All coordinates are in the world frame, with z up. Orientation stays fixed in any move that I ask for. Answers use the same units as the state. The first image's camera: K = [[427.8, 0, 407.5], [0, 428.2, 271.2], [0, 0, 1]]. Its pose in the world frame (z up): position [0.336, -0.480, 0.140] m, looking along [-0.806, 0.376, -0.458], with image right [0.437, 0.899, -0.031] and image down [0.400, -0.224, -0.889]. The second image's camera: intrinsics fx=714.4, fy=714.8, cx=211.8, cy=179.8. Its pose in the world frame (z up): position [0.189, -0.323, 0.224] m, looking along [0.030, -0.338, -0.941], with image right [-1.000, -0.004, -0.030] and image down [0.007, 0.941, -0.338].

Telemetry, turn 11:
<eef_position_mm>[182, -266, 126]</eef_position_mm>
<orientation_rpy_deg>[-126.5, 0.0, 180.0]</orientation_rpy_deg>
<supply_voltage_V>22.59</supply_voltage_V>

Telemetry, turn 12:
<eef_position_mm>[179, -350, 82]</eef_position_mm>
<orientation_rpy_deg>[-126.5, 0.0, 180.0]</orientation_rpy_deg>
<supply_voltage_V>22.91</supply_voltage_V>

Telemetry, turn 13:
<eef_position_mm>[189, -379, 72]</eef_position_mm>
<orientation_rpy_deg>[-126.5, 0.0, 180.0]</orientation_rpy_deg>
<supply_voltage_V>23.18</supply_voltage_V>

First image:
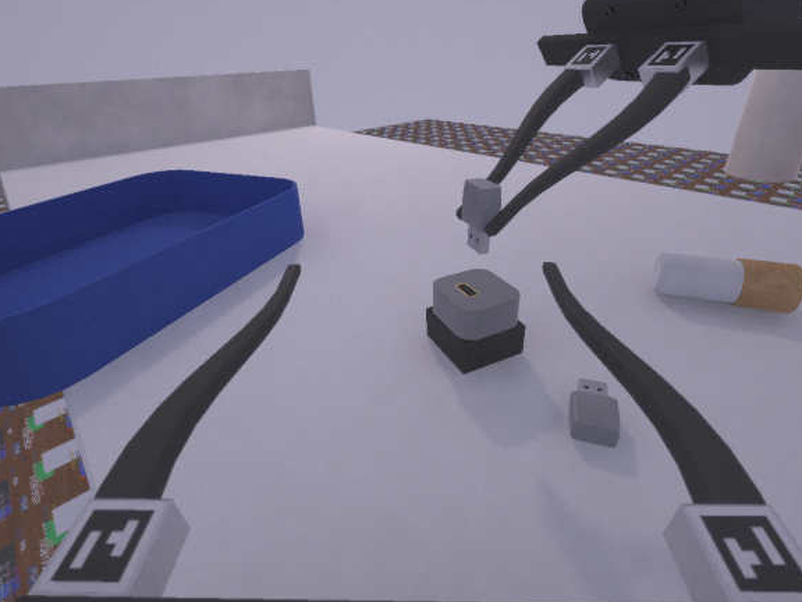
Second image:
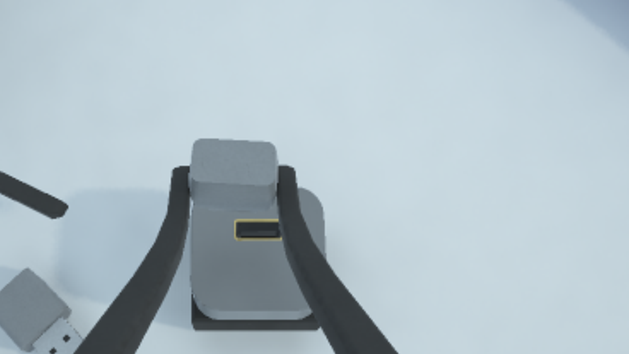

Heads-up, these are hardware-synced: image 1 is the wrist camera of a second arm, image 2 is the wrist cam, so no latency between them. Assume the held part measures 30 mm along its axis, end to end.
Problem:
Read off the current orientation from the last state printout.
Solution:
[-126.5, 0.0, 180.0]
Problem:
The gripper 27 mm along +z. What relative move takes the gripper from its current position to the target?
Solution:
[0, 0, 27]
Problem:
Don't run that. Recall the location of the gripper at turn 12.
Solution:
[179, -350, 82]
